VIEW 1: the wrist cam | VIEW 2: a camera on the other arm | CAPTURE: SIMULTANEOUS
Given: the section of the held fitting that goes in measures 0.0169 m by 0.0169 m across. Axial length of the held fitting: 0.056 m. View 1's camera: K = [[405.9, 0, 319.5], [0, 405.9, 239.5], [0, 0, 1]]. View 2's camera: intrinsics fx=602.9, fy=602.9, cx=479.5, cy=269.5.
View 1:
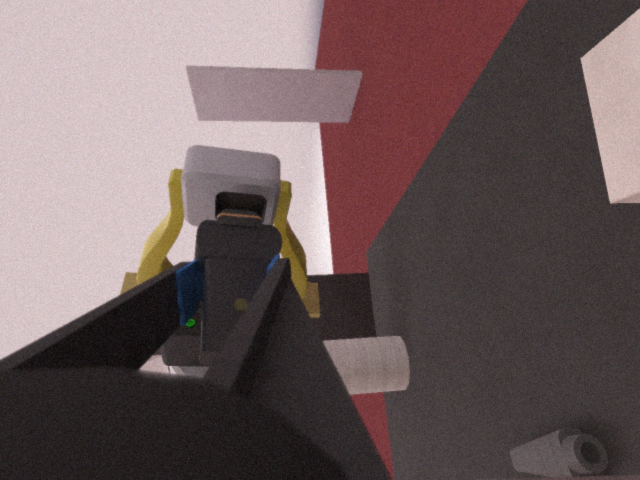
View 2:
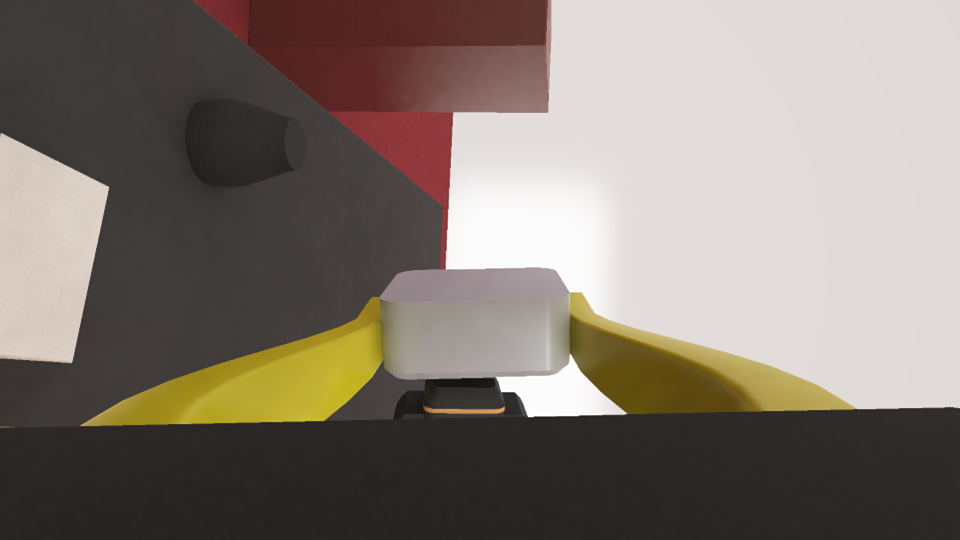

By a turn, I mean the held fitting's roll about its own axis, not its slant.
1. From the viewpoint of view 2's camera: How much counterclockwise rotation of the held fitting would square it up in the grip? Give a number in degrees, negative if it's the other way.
-19
